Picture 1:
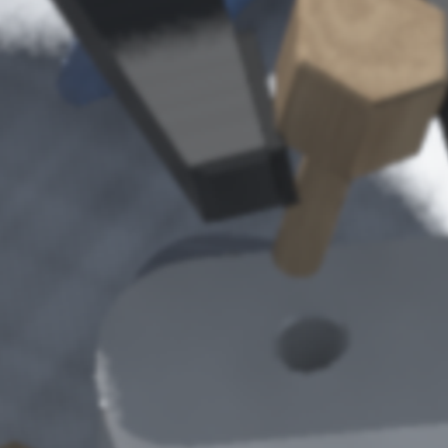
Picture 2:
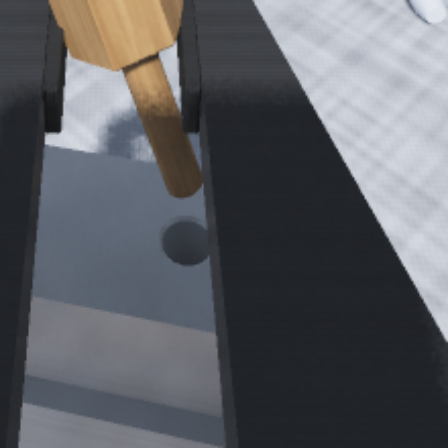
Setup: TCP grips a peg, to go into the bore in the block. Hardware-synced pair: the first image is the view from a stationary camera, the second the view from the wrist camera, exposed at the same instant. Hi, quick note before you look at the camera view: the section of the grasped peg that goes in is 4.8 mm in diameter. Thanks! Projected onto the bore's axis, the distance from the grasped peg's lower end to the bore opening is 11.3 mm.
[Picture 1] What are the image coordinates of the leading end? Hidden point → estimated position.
[296, 259]

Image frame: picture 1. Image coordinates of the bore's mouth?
[310, 341]

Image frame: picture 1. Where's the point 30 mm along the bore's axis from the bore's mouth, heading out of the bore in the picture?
[258, 129]

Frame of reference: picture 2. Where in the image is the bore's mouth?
[187, 240]

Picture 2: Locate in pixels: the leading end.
[186, 186]

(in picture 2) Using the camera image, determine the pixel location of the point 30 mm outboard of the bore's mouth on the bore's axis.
[195, 72]

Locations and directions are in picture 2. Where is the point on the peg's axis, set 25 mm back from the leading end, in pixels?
[124, 19]

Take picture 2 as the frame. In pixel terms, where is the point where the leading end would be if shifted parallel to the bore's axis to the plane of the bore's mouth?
[183, 244]

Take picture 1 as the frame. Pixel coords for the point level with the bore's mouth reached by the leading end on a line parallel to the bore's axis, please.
[314, 334]

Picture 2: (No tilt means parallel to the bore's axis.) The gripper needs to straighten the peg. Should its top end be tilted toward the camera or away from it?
toward

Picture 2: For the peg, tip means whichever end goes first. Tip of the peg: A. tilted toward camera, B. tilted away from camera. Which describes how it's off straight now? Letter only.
A

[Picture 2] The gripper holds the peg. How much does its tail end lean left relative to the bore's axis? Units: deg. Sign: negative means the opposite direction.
+19

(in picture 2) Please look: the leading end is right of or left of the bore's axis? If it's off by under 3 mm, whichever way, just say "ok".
ok

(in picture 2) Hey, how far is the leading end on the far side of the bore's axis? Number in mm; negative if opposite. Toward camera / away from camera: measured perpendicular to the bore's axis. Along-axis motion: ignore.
-0.7

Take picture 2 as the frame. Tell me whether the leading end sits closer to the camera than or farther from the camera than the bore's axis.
Closer

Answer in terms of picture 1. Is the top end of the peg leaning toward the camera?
Yes

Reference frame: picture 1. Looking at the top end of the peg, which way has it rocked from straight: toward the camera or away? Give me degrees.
Toward the camera, 10°
